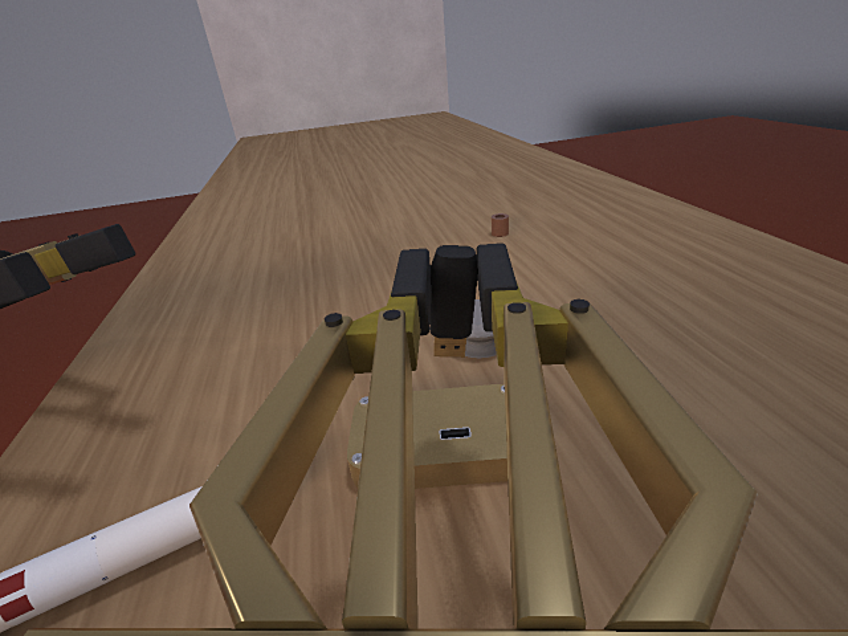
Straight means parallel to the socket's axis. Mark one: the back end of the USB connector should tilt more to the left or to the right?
left
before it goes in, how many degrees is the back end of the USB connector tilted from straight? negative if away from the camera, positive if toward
+11.7°
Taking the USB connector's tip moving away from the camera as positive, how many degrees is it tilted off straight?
11.7°
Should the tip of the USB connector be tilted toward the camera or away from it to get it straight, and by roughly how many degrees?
Toward the camera, 11.7°
